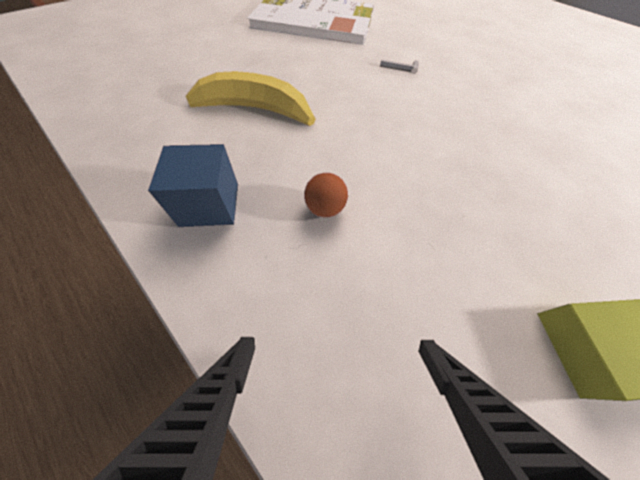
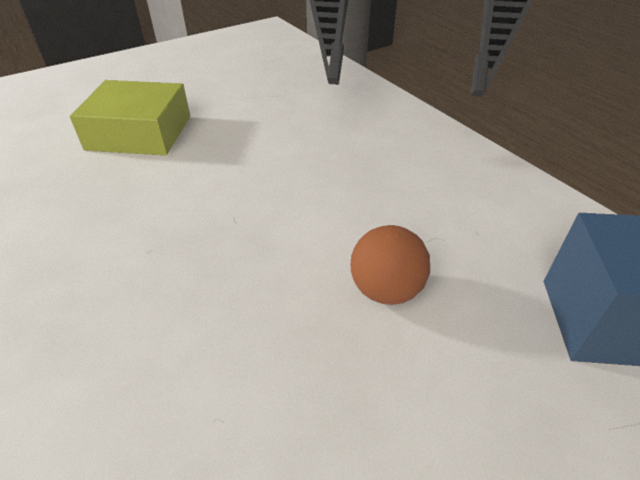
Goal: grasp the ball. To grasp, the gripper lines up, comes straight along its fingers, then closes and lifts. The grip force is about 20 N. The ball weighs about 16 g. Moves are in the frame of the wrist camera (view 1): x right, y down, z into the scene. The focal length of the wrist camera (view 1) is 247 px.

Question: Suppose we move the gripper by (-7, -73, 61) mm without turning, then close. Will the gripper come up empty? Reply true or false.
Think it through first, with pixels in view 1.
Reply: Open fingertips: (267, 208) and (376, 212)
Their height above the table: 32 mm
Way in: clear.
Between the pads: nothing. They close 11 mm short of it.
Answer: true
